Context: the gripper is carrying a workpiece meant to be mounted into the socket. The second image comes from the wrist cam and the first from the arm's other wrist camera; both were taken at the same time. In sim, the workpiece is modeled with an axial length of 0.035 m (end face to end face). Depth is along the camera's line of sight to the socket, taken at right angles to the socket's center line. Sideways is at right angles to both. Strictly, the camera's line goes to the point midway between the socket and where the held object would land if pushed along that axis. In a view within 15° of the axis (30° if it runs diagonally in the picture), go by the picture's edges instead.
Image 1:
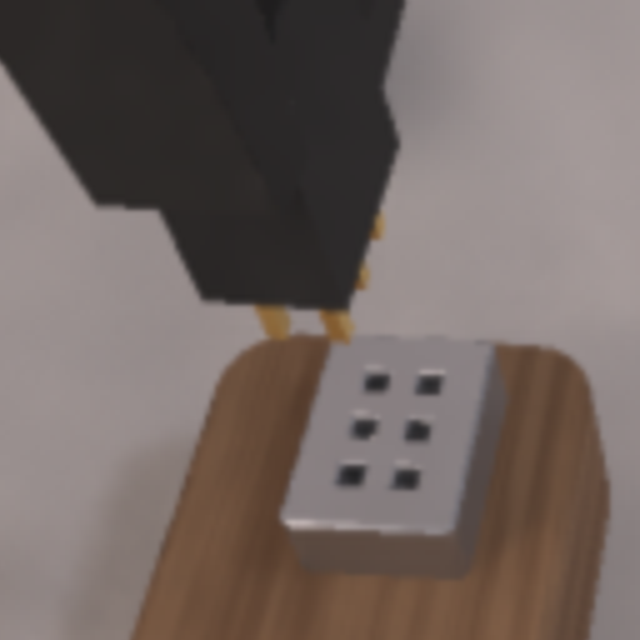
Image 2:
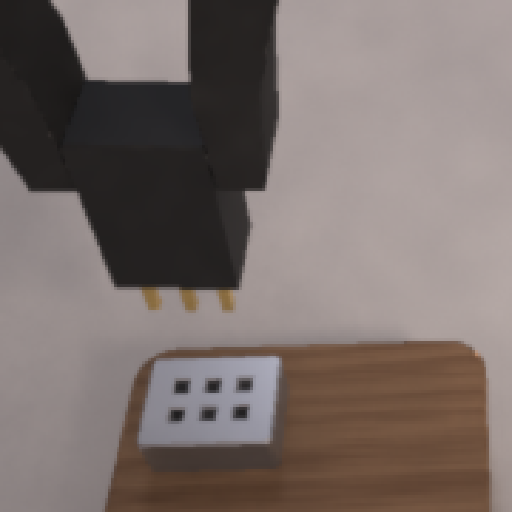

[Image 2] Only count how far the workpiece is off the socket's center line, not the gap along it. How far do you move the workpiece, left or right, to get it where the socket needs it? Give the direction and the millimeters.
3.5 mm left
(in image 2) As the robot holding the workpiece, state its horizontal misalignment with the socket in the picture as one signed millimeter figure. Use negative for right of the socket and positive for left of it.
-3.5 mm
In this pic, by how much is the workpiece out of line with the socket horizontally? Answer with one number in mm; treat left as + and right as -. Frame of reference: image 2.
-3.5 mm
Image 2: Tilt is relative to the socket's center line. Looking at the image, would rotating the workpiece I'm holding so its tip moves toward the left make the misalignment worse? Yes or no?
Yes
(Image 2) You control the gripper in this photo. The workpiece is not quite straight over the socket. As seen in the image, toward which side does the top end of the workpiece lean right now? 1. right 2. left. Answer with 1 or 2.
1
